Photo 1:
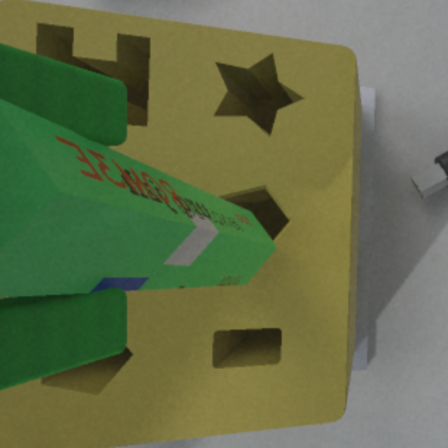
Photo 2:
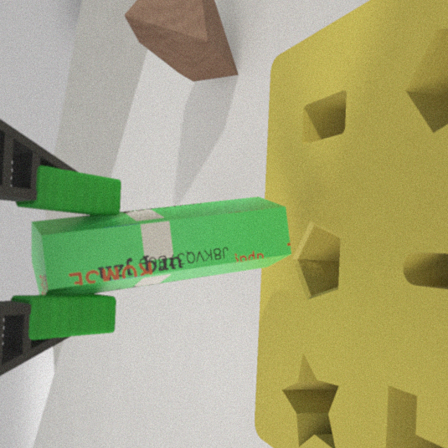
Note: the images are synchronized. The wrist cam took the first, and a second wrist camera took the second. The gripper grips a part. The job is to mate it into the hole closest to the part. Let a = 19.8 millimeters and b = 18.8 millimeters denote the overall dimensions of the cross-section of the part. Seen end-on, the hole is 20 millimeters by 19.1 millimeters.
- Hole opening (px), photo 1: (251, 220)
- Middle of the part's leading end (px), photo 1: (235, 247)
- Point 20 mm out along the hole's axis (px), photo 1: (224, 220)
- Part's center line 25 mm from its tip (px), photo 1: (179, 237)
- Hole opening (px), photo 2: (316, 260)
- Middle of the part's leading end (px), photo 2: (269, 231)
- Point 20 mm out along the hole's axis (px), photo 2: (250, 257)
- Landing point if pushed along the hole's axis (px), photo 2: (316, 234)
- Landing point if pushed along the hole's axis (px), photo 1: (253, 243)
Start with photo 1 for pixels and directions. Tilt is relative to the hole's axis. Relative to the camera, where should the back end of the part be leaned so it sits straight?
Toward the camera
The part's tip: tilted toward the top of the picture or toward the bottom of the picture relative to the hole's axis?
Down
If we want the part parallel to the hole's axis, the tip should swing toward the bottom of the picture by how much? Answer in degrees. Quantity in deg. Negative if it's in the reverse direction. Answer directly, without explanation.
-10.1
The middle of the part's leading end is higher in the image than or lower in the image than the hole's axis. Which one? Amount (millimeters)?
7.4 mm lower
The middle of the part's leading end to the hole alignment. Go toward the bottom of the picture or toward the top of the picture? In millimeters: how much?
7.4 mm up
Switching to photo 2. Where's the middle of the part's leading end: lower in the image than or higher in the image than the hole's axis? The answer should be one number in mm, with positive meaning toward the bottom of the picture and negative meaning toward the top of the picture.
-7.3
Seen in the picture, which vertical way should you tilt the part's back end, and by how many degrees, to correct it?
Up, 9.6°
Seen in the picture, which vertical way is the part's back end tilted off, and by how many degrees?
Down, 9.6°
